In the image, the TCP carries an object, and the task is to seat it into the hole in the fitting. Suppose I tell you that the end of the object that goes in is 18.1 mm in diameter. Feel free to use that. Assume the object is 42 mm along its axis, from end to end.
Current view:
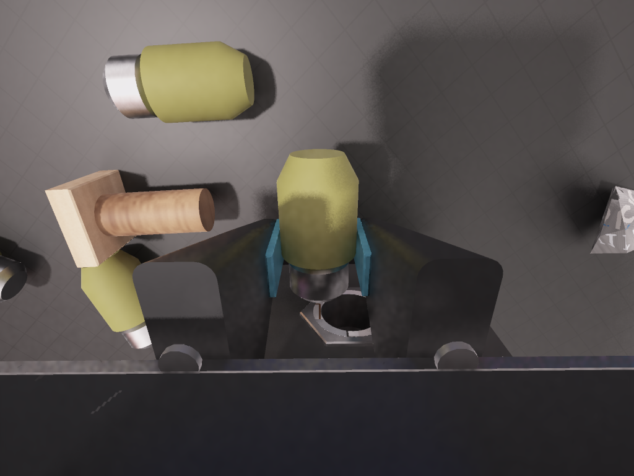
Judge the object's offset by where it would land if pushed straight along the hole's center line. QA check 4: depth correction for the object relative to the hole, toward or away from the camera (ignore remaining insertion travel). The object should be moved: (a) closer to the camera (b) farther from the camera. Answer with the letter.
a
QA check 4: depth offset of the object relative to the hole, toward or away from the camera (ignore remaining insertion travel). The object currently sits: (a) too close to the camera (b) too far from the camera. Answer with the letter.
b
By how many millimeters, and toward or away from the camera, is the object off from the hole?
1.6 mm away from the camera.
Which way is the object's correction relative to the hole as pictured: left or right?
Right
